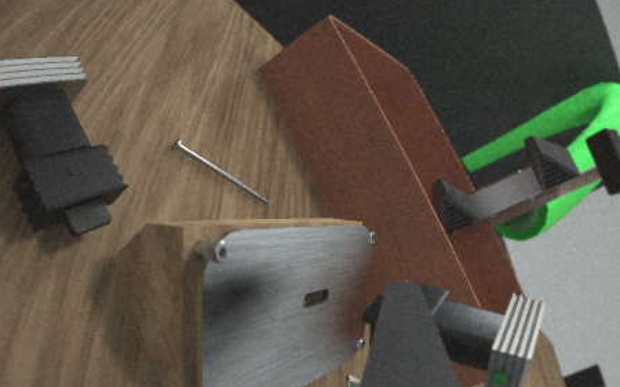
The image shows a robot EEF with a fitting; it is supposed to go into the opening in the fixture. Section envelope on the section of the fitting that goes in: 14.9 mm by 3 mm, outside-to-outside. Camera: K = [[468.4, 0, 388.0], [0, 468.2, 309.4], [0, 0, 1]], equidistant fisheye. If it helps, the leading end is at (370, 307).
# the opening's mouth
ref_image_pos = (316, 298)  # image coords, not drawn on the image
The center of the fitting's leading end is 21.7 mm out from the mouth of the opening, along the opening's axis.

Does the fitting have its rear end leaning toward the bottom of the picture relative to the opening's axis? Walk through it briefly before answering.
Leading end at (370, 307)
50 mm back along its center line: (511, 346)
If it were straight, that would be at (513, 336)
The difference has a component of 9.9 px toward the bottom of the picture
At about 3.14 px/mm, that's 9.9 / 3.14 = 3.2 mm
Its rear end leans asin(3.2 / 50) = 4° that way, so its leading end points toward the top of the picture
Answer: yes
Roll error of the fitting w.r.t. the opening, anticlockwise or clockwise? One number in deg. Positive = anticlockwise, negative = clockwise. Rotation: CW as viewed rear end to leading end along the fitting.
+20
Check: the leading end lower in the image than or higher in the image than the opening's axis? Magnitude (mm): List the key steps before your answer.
Leading end at (370, 307), opening at (316, 298)
Gap along the axis ≈ 21.7 mm
Pushed straight in, it lands at (317, 297)
Its miss has a component of 1.1 px toward the top of the picture
Scale that way ≈ 2.74 px/mm
Offset = 1.1 / 2.74 = 0.4 mm
Answer: 0.4 mm higher
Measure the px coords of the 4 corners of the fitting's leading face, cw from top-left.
(379, 294), (378, 301), (361, 321), (361, 314)
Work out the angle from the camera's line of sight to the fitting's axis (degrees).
69
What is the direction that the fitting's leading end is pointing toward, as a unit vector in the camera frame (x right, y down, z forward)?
[-0.92, -0.25, 0.32]
